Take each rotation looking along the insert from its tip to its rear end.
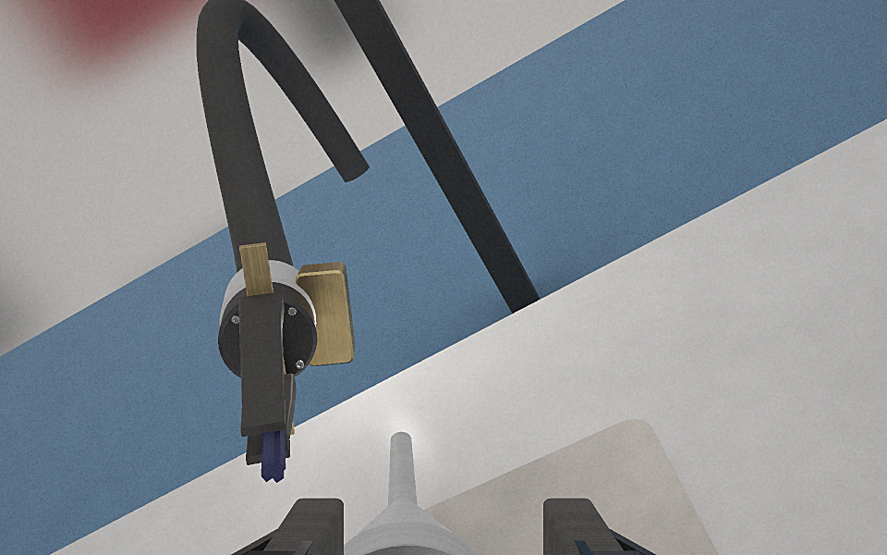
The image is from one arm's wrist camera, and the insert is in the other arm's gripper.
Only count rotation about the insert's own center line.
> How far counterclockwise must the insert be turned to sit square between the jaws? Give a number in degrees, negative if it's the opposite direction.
-27
